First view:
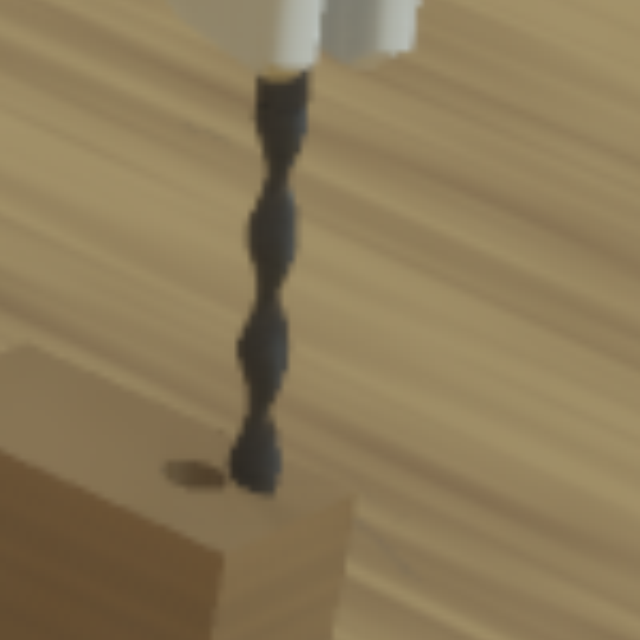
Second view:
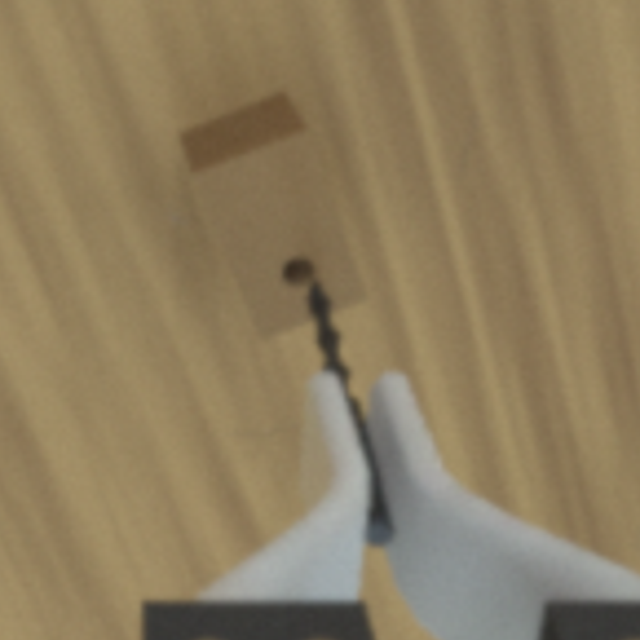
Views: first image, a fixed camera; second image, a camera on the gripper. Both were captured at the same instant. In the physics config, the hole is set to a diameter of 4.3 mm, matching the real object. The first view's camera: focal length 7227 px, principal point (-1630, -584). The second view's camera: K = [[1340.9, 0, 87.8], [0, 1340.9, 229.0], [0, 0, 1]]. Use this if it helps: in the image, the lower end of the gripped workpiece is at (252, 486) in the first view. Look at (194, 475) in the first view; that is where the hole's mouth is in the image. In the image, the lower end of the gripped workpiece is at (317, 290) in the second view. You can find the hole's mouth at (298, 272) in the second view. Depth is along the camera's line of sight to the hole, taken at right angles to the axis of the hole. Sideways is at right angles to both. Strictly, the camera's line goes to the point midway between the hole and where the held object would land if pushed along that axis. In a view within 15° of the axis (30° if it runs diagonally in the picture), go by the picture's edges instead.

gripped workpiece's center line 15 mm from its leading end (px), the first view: (268, 277)
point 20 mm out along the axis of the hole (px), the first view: (242, 192)
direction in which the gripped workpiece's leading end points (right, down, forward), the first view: [0.02, 0.93, 0.35]
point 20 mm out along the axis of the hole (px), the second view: (334, 352)
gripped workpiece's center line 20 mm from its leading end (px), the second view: (337, 372)
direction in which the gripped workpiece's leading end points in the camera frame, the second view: [0.04, -0.43, 0.90]
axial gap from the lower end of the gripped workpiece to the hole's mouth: 0.2 mm
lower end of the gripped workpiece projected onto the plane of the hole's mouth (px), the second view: (317, 289)
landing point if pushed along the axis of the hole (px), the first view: (251, 489)
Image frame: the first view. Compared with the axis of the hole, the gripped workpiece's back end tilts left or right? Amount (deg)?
4.7° left
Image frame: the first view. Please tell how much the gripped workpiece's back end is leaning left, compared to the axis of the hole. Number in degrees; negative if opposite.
+4.7
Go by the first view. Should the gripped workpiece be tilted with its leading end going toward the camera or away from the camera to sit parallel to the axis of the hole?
toward
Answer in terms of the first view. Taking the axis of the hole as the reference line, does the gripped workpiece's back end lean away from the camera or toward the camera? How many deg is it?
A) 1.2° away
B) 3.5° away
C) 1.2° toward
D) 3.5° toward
D
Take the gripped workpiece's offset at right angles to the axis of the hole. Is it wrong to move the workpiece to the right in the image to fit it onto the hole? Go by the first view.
Yes
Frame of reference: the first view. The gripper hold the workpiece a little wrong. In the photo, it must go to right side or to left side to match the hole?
Left side
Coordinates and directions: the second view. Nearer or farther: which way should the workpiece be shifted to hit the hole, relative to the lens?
Nearer
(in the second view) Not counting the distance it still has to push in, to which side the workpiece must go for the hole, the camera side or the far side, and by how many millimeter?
To the camera side, 3.4 mm.
